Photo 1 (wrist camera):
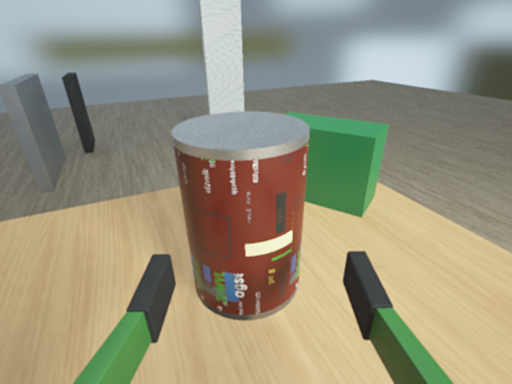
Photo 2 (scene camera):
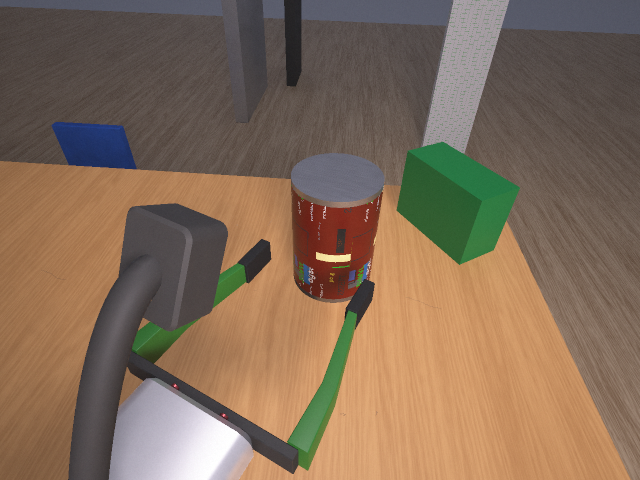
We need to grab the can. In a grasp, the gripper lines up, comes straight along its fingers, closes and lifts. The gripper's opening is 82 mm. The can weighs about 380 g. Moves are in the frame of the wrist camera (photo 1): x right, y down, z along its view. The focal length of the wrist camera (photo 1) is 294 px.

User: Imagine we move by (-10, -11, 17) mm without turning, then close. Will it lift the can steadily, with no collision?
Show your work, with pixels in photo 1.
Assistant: Open fingertips: (164, 239) and (315, 237)
Their height above the table: 57 mm
Way in: clear.
The fingers overlap it by 7 mm from their tips.
They only catch its edge, so the first finger pushes it aside.
Answer: No.

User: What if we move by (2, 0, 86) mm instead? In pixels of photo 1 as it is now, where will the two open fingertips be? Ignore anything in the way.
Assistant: (207, 240) and (314, 238)

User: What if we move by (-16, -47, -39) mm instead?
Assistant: (97, 163) and (332, 159)

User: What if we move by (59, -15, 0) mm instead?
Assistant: (296, 237) and (467, 234)

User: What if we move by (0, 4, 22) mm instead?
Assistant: (185, 266) and (332, 263)

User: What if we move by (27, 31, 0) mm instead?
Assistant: (228, 332) and (399, 330)

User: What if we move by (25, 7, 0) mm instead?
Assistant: (224, 283) and (395, 281)

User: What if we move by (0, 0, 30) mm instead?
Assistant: (188, 255) and (328, 253)
